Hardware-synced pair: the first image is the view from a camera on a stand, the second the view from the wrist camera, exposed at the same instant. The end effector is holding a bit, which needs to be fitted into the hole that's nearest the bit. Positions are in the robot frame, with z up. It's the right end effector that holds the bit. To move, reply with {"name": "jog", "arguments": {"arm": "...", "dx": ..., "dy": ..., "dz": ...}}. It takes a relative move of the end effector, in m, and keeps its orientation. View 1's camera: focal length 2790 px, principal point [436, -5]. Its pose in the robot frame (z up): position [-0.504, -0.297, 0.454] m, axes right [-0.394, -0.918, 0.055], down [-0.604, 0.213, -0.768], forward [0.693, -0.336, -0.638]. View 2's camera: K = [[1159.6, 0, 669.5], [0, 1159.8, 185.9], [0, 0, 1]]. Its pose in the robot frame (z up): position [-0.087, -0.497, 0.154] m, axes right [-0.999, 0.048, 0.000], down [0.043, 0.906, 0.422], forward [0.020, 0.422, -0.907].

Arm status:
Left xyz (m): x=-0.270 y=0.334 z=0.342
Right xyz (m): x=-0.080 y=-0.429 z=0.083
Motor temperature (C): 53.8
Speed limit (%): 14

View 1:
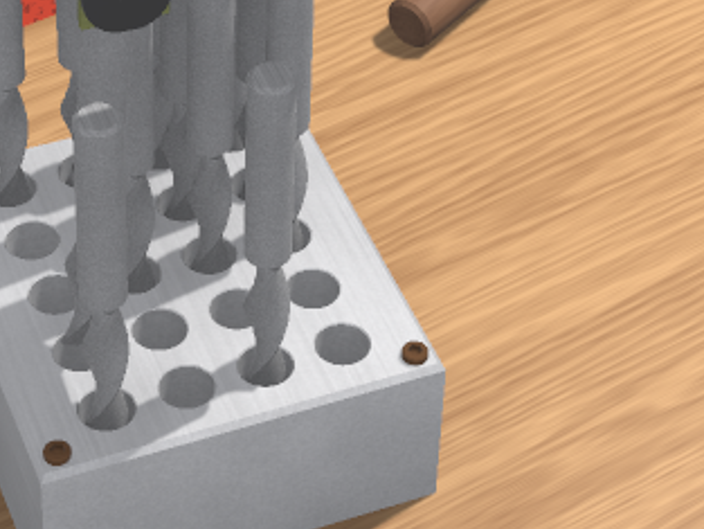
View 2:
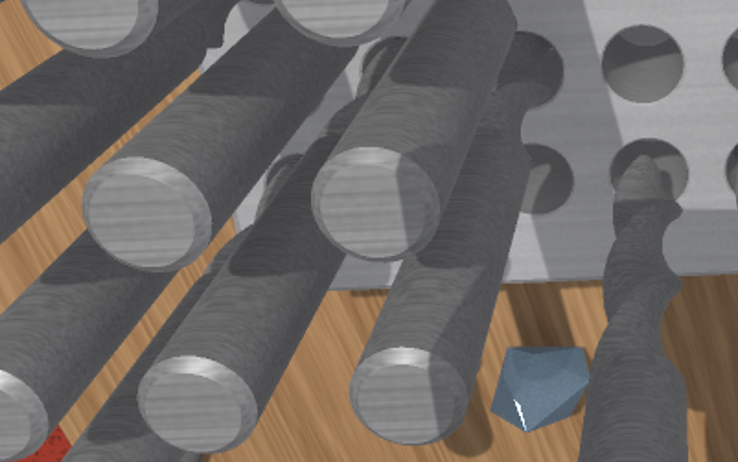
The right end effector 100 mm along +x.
{"name": "jog", "arguments": {"arm": "right", "dx": 0.100, "dy": 0.000, "dz": 0.000}}
